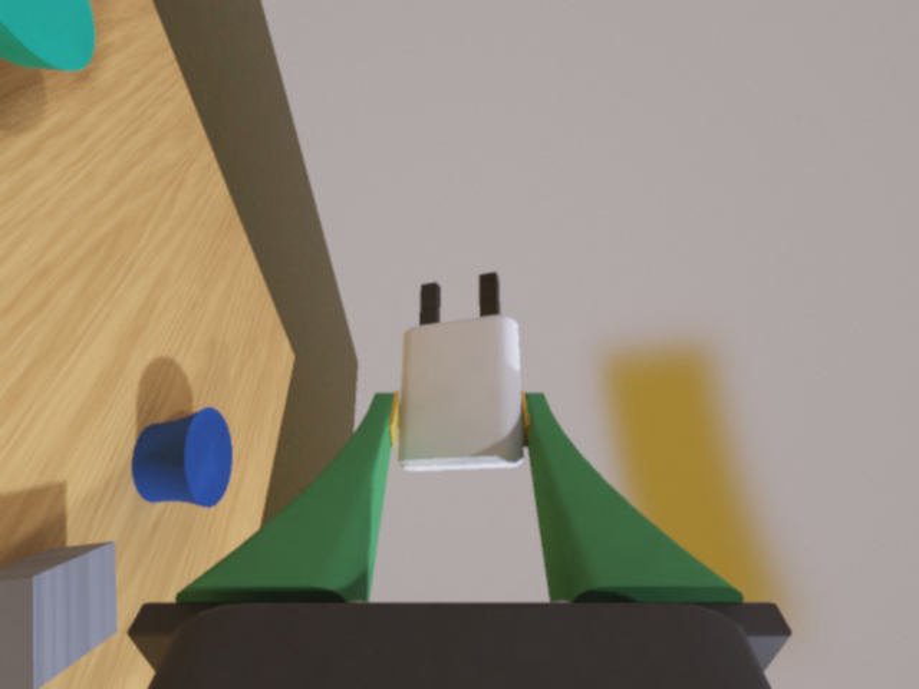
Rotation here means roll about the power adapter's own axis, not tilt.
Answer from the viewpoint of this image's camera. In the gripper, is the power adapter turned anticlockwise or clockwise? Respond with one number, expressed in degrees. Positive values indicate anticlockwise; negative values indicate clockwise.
19

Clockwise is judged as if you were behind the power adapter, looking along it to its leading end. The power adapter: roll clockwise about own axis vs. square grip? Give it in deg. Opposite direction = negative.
-19

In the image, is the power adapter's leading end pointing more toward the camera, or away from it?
Away

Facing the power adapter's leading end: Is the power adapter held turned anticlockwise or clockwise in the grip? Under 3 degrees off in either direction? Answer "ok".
Clockwise
